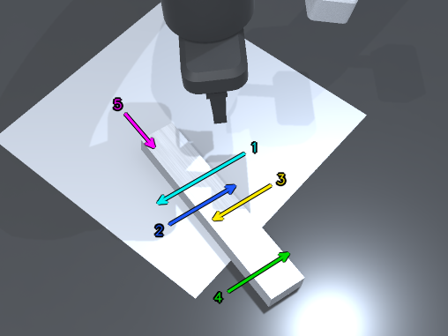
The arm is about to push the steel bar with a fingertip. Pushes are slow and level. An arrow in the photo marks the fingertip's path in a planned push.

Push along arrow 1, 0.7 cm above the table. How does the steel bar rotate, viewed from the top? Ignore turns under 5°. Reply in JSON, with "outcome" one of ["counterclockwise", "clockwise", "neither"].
{"outcome": "counterclockwise"}
